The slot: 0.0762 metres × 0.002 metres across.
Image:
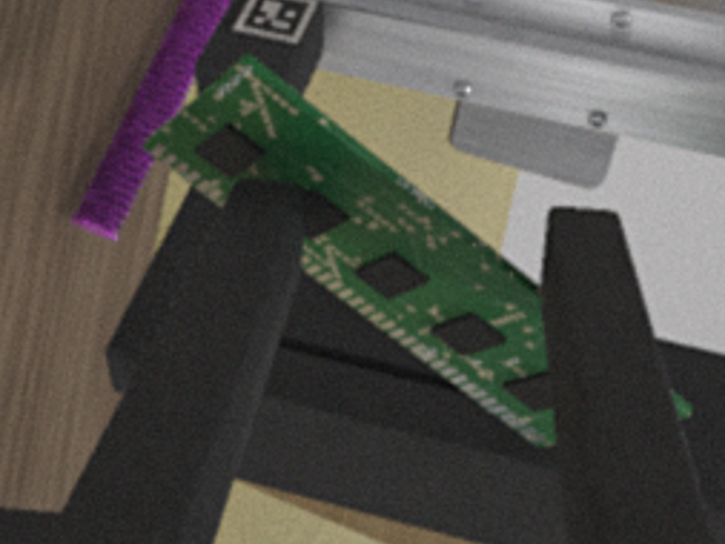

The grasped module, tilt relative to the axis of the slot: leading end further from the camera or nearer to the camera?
further

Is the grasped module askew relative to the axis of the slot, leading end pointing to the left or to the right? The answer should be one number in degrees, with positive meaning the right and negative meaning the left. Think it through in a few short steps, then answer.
Leading end at (350, 299)
30 mm back along its center line: (467, 249)
If it were straight, that would be at (349, 184)
The difference has a component of 120.0 px to the right
At about 7.84 px/mm, that's 120.0 / 7.84 = 15.3 mm
Its rear end leans asin(15.3 / 30) = 31° that way, so its leading end points to the left
=> -31

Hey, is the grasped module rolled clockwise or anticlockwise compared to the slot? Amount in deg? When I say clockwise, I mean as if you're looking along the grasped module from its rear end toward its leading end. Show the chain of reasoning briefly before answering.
Across its leading end, its midline runs from (153, 150) to (531, 436)
Matched to the slot, that would run from (133, 182) to (540, 402)
So it's rolled about 9° clockwise
=> 9° clockwise

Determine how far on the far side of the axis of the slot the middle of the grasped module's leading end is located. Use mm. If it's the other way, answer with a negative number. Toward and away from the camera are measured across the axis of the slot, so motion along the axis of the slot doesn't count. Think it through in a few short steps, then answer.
Leading end at (350, 299), slot at (414, 375)
Gap along the axis ≈ 21.9 mm
Pushed straight in, it lands at (351, 366)
Its miss has a component of 7.3 px further from the camera
Scale that way ≈ 6.04 px/mm
Offset = 7.3 / 6.04 = 1.2 mm
=> 1.2

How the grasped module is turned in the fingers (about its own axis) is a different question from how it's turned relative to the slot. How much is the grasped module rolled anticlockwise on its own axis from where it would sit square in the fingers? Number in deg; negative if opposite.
-21

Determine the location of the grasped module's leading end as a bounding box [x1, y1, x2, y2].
[150, 145, 532, 441]

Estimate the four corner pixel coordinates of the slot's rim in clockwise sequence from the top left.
(198, 314), (643, 426), (642, 438), (193, 326)

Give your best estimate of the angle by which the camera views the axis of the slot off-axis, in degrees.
25
